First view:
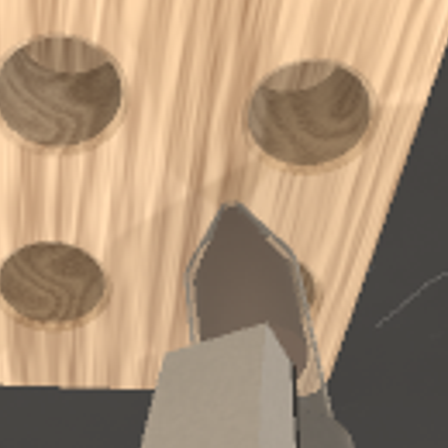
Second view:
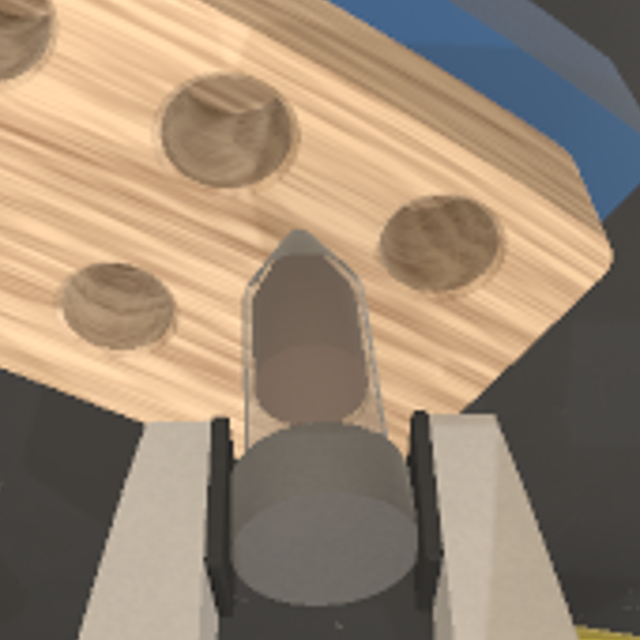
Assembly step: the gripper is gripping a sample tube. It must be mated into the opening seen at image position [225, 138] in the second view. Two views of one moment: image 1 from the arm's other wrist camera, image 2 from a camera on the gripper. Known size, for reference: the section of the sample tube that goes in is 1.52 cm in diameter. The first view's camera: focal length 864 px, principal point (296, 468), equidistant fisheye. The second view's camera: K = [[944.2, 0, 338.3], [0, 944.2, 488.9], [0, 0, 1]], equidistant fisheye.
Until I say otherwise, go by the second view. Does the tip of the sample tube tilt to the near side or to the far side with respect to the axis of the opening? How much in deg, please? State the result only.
1.0 deg to the far side
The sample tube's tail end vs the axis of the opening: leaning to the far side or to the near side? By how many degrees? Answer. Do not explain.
1.0 deg to the near side
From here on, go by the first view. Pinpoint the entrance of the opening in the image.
(311, 119)
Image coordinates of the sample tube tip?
(231, 211)
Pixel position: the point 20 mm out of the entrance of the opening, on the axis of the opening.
(333, 206)
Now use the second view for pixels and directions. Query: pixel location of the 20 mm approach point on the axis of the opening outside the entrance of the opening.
(214, 227)
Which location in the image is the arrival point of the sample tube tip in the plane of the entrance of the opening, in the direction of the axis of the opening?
(298, 235)
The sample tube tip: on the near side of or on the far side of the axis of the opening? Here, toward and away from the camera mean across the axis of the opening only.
Far side
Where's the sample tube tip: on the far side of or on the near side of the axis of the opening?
Far side
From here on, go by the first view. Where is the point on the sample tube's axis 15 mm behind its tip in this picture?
(243, 283)
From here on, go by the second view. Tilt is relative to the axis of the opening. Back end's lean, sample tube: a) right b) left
a
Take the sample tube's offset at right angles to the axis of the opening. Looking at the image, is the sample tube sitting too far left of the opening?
No
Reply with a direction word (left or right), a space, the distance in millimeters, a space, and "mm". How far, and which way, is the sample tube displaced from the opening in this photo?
right 10 mm
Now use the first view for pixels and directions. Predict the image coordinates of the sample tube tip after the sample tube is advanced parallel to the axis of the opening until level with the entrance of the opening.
(231, 206)
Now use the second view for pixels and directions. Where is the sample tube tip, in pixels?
(298, 240)
